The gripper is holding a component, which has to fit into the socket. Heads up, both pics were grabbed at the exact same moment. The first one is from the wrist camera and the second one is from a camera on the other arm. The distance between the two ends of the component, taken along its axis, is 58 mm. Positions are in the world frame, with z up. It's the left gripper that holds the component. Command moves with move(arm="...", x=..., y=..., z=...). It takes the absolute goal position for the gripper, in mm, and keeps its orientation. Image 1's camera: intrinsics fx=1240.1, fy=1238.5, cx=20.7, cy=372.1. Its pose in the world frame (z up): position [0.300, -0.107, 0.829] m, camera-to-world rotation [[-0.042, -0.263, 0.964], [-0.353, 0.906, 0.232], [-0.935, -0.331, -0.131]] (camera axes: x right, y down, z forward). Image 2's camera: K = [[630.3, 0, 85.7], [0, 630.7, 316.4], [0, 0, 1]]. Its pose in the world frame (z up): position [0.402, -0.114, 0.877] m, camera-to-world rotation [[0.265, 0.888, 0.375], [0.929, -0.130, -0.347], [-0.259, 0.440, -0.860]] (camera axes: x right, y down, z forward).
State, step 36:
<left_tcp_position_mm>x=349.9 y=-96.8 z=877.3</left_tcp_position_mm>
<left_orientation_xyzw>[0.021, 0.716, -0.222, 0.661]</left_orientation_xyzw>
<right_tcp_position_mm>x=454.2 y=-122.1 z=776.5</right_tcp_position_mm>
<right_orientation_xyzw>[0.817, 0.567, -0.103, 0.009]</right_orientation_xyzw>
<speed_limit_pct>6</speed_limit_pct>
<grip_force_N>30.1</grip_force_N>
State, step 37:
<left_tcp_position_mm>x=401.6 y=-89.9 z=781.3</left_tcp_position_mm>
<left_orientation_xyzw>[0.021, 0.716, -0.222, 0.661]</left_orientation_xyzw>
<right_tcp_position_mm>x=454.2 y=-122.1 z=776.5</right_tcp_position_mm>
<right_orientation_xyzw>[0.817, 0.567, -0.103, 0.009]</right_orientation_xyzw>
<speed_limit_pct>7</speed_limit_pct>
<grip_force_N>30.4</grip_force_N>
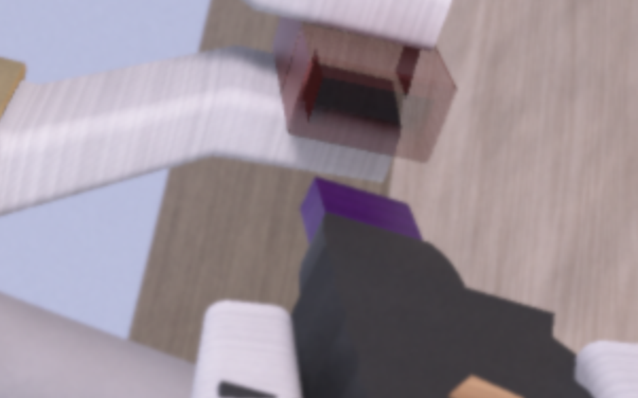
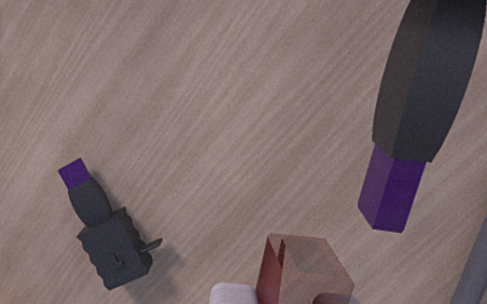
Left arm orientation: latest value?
[0.021, 0.716, -0.222, 0.661]
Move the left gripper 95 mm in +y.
move(arm="left", x=401.6, y=5.1, z=781.3)
